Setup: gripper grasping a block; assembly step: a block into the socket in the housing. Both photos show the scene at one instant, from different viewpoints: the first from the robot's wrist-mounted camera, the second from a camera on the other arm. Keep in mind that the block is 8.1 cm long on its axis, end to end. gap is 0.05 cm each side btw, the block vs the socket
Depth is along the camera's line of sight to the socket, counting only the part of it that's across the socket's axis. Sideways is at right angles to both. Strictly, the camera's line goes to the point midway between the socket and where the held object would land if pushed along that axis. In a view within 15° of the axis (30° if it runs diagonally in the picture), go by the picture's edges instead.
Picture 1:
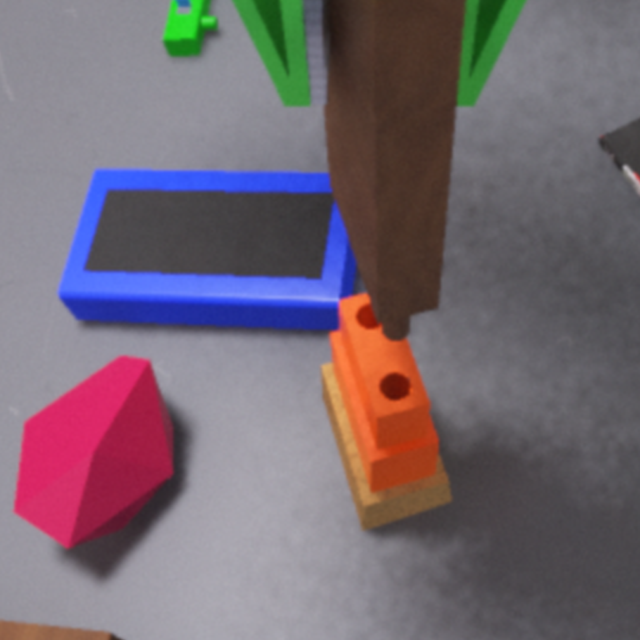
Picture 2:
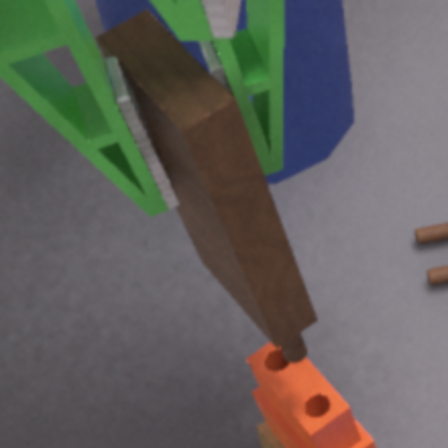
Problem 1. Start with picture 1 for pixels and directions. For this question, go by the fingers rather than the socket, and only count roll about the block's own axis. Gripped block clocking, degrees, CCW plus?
+16.7°
